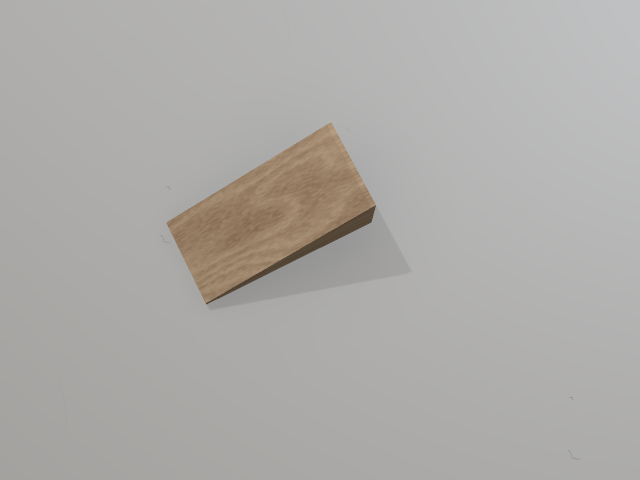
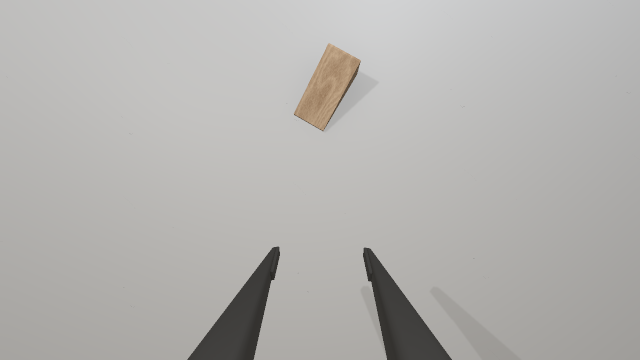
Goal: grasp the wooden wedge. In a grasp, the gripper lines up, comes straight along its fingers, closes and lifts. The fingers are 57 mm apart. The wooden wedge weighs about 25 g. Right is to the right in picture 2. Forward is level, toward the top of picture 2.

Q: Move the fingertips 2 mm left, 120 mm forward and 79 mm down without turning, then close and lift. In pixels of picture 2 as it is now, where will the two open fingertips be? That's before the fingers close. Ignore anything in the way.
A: [292, 118] and [346, 118]

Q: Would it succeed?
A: No.
